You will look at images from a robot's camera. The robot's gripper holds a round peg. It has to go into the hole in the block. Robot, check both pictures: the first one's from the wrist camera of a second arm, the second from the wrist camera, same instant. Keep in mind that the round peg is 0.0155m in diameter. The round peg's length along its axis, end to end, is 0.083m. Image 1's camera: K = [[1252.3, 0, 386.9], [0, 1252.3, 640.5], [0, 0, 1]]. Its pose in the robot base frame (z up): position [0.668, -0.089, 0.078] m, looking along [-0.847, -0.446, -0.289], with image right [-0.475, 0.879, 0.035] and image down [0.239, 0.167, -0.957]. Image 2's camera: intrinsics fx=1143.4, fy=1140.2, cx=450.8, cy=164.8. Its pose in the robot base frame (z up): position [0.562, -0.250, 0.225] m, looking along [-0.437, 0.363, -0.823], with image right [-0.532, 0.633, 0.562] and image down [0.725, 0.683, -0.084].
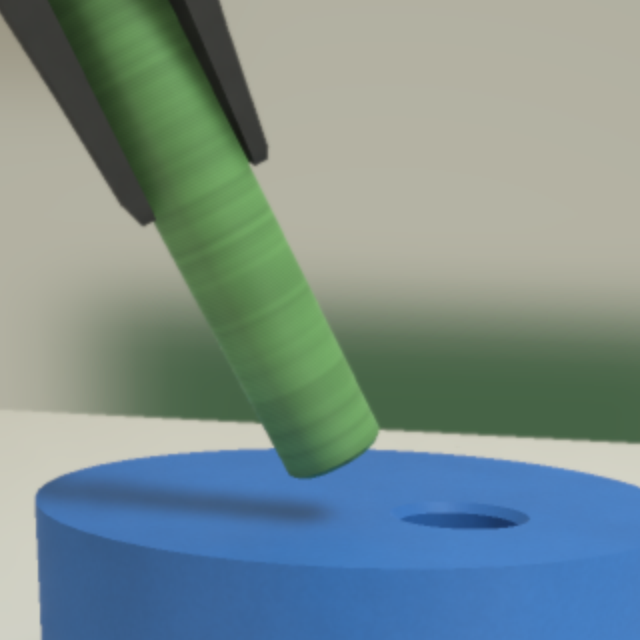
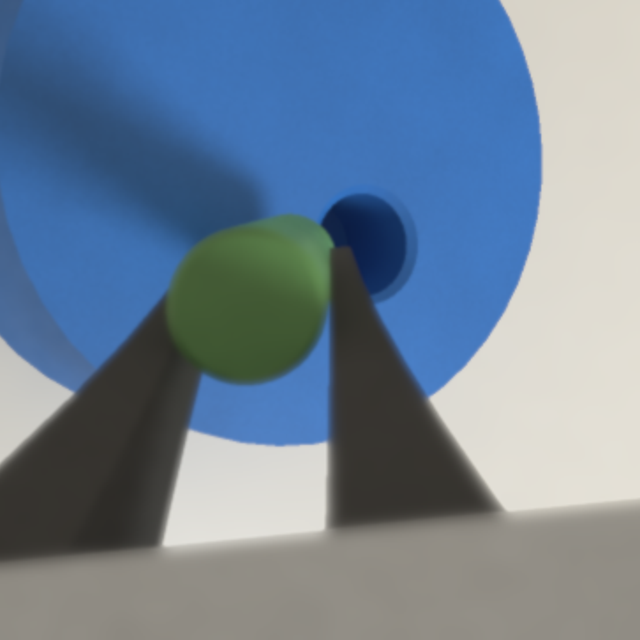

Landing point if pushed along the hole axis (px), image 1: [334, 519]
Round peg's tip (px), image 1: [336, 455]
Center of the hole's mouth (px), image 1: [459, 514]
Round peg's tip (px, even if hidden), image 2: [289, 259]
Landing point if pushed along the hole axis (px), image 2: [264, 260]

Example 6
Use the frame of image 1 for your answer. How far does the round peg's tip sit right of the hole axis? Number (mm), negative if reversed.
-19.6

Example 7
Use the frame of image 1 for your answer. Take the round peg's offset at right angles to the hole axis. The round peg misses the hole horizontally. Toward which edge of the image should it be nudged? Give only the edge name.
right

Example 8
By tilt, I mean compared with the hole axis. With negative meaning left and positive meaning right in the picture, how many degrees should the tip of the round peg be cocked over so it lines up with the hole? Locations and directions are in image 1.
-27°

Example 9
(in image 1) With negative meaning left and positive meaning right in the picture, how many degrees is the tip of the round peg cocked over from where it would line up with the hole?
27°

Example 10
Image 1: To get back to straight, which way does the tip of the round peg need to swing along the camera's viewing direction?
Toward the camera

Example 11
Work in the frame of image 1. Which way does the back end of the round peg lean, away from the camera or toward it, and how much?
Toward the camera, 11 degrees.
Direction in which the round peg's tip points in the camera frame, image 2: [-0.09, 0.03, 1.00]

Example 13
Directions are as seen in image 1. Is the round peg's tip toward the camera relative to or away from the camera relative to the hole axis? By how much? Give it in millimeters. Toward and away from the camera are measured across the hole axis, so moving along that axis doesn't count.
7.7 mm toward

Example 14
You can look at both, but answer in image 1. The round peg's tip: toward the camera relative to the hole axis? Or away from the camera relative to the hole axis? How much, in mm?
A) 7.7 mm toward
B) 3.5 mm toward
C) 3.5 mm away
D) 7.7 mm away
A
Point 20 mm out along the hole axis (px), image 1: [466, 388]
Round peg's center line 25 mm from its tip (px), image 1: [258, 305]
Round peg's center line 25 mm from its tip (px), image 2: [281, 268]
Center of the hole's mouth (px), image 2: [367, 244]
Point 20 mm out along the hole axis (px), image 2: [425, 241]

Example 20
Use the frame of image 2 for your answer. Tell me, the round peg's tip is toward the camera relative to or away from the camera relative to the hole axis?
Toward
